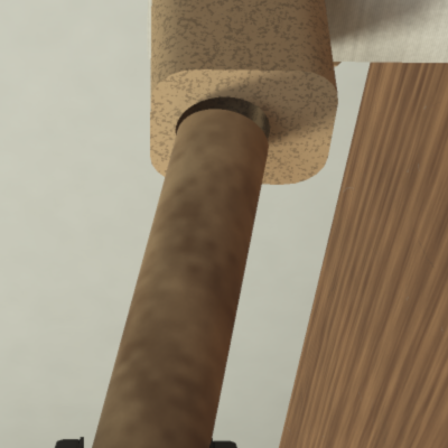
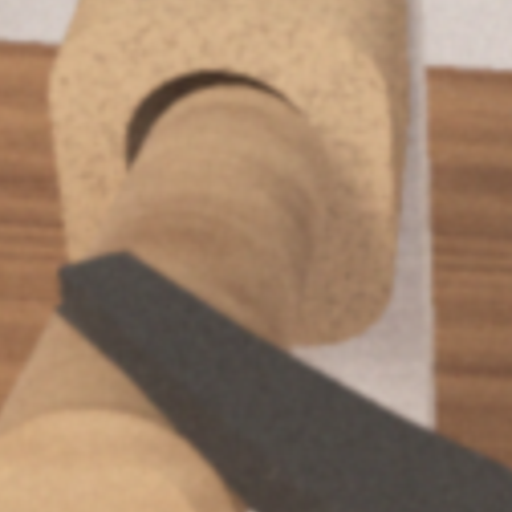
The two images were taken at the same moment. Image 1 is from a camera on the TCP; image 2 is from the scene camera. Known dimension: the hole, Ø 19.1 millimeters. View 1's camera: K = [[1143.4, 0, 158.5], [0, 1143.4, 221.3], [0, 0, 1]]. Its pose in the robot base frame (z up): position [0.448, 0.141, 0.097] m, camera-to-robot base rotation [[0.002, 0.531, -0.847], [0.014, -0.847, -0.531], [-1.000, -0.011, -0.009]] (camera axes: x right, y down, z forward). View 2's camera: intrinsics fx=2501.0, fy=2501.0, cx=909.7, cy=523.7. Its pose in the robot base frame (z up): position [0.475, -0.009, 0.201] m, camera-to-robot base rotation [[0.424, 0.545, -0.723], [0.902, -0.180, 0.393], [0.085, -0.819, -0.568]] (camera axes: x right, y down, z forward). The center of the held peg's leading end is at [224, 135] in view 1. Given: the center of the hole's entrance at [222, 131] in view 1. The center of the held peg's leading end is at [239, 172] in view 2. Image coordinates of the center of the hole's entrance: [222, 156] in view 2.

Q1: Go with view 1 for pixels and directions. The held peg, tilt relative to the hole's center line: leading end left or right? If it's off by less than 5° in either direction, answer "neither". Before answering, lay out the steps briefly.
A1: Leading end at [224, 135]
50 mm back along its center line: [176, 342]
If it were straight, that would be at [233, 347]
The difference has a component of 57.6 px left
At about 5.87 px/mm, that's 57.6 / 5.87 = 9.8 mm
Its back end leans asin(9.8 / 50) = 11° that way, so its leading end points right
Answer: right
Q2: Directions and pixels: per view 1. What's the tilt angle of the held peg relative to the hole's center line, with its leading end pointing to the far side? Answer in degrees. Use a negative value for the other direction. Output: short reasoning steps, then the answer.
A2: If it were straight, the held peg would be seen about 46° from end-on
It's seen about 46° from end-on
Its back end leans 46 - 46 = 0°
Answer: 0
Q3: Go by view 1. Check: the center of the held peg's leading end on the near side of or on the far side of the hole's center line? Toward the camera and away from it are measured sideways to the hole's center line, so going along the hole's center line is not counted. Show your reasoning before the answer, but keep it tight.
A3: View 1: leading end at [224, 135], hole at [222, 131]
View 2: leading end at [239, 172], hole at [222, 156]
Let g be the gap along the axis, d the offset away from view 1's camera, and s the offset to the right in view 1
s ≈ 0.2 mm
In view 1 it looks 1.0 mm out along the axis: 0.72 g + 0.7 d = 1.0
In view 2 it looks 2.0 mm across the axis (right is positive): -0.94 d + 0.34 s = 2.0
Solving: g = 3.4 mm, d = -2.1 mm
Answer: near side
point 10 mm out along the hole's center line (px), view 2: [211, 203]
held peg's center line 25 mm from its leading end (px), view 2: [210, 248]
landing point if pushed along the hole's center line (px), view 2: [242, 157]
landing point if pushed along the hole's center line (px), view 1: [223, 123]
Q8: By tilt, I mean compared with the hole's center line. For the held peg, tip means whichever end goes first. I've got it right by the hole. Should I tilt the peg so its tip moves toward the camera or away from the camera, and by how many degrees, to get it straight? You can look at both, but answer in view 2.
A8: Tip toward the camera, 11°
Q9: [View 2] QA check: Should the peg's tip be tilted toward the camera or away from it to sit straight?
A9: The tip should be tilted 11° toward the camera.
